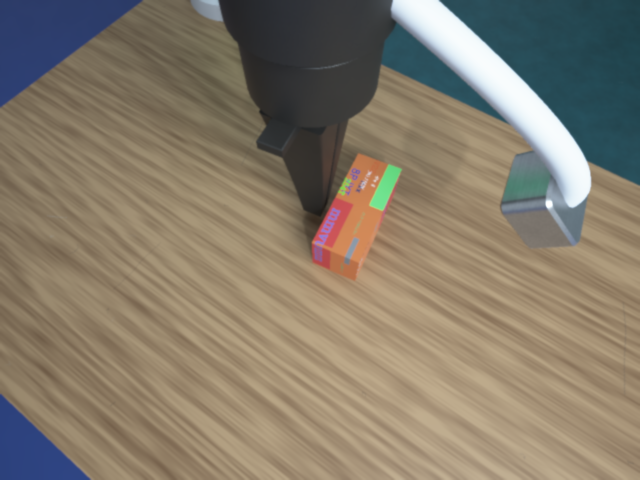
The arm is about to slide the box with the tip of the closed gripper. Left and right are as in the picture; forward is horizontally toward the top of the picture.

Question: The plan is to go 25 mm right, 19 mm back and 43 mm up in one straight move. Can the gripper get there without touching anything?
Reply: No
